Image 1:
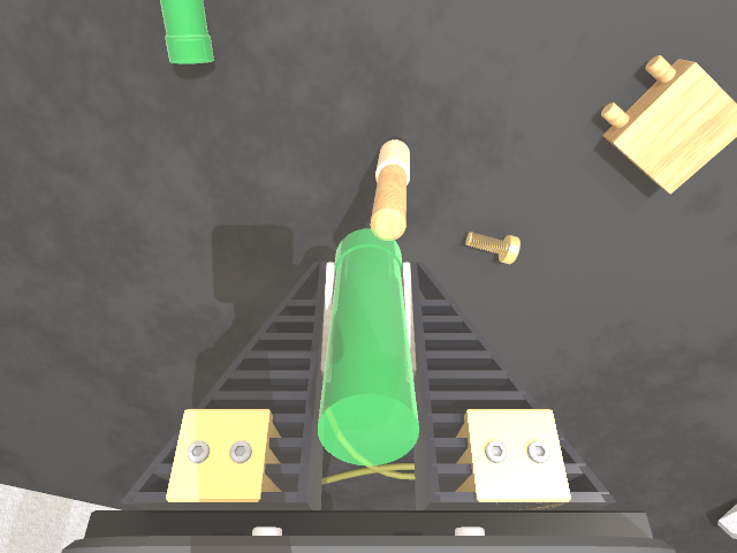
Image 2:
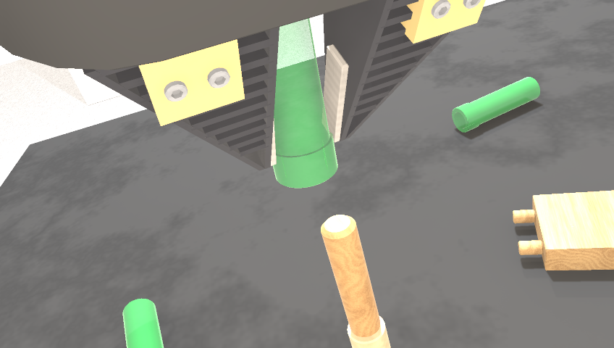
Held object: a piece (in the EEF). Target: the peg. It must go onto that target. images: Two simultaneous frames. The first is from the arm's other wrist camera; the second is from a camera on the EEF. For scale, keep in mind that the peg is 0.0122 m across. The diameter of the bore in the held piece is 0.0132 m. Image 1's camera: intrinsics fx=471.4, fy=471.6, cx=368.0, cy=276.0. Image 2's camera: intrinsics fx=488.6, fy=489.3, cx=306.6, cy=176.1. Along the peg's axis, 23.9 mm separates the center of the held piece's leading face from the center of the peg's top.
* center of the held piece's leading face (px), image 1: (368, 258)
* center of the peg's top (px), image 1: (387, 226)
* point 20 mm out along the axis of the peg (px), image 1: (385, 253)
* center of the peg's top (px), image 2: (337, 223)
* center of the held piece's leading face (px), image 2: (306, 170)
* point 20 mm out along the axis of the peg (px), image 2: (323, 174)
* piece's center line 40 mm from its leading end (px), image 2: (279, 43)
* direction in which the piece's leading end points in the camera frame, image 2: [0.18, 0.84, 0.51]
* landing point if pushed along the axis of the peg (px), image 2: (324, 229)
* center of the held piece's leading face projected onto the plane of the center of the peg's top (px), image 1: (373, 225)
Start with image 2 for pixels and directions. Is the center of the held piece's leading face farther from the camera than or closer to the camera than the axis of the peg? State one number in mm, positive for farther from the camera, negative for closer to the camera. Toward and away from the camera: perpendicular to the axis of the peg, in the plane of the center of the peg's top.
-1.0
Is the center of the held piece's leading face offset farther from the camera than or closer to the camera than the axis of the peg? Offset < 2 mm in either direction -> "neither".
neither
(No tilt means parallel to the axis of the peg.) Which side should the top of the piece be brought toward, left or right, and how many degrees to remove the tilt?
Left, 4°
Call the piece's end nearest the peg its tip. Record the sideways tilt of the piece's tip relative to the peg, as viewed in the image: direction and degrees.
Left, 4°
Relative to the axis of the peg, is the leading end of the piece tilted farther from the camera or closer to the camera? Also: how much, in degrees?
closer, 1°
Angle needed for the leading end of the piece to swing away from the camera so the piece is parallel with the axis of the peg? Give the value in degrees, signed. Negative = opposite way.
1
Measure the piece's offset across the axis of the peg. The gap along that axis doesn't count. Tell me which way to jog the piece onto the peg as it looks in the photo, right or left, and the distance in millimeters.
Right, 4.8 millimeters
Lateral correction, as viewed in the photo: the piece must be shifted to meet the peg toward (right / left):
Right
